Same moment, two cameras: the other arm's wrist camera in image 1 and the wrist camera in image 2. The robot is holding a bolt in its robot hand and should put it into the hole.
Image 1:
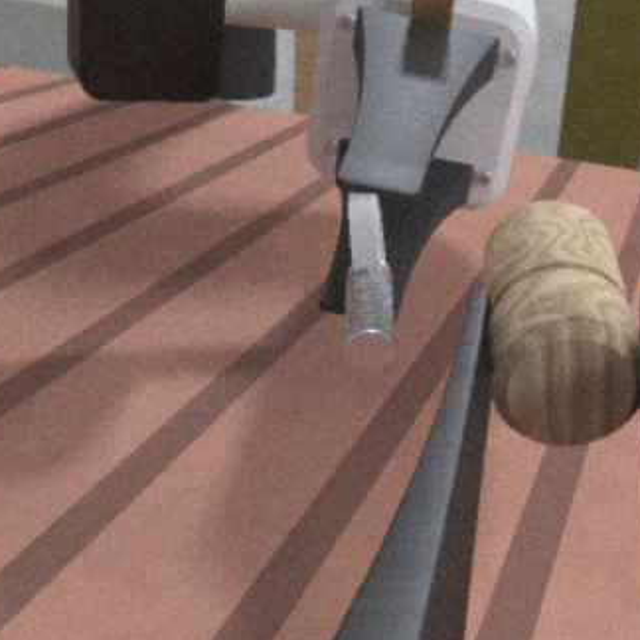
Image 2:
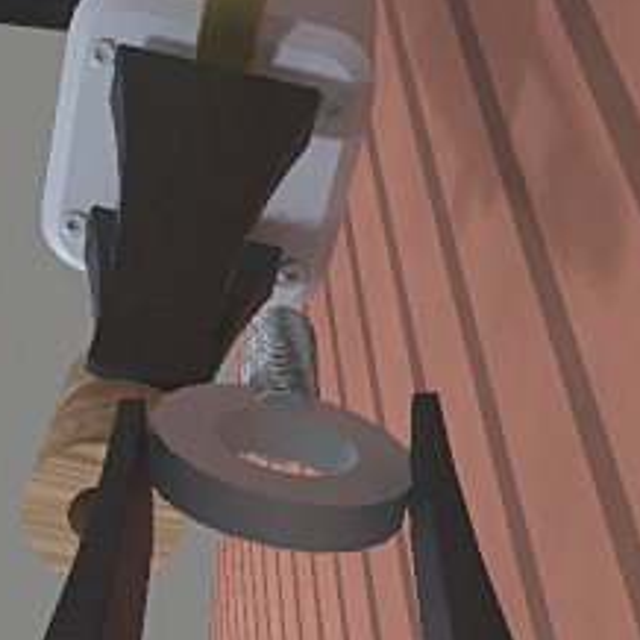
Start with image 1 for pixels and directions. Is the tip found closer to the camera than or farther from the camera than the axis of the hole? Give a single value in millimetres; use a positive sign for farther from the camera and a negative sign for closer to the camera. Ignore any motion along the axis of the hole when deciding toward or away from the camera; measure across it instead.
17.0

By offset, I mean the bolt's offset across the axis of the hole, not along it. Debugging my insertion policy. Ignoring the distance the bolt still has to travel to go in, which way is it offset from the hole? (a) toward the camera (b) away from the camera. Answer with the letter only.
b
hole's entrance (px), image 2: (102, 516)
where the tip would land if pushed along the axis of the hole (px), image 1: (368, 357)
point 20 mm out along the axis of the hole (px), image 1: (538, 202)

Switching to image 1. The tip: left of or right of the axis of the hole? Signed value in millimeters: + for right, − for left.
-27.4

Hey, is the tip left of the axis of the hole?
yes
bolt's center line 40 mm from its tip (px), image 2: (279, 495)
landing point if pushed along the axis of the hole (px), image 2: (281, 332)
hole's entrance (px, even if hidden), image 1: (548, 259)
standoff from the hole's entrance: 1.6 mm
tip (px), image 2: (281, 338)
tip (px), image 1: (369, 352)
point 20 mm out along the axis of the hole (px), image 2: (76, 610)
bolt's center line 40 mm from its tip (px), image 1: (369, 240)

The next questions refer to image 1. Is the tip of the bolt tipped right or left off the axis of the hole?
right

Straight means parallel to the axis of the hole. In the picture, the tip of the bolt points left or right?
right

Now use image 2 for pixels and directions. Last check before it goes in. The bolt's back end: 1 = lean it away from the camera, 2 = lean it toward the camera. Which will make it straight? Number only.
1

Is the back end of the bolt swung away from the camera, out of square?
No
